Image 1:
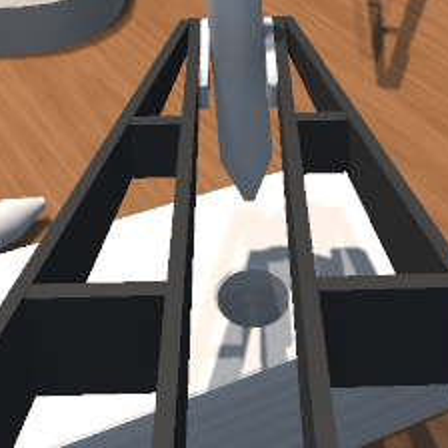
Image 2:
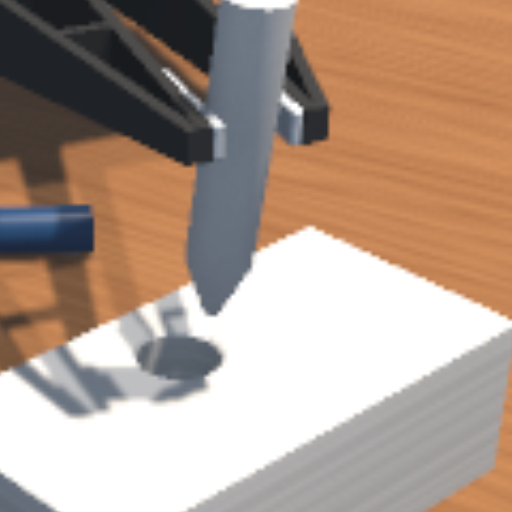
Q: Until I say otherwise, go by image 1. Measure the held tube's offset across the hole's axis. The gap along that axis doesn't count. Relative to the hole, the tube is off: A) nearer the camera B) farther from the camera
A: B
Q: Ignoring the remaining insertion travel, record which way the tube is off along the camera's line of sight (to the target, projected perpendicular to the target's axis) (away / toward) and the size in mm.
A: Away, 8 mm
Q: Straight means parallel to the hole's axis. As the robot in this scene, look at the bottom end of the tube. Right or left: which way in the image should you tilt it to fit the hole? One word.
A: left
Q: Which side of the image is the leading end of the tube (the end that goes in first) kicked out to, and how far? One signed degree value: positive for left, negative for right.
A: -3°
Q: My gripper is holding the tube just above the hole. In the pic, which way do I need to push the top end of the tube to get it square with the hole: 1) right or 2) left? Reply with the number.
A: 1
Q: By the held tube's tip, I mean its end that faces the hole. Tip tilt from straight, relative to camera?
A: 5° toward the camera.
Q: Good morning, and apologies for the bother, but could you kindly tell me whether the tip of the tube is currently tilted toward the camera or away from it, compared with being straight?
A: Toward
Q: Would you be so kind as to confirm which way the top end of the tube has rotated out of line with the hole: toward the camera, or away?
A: Away
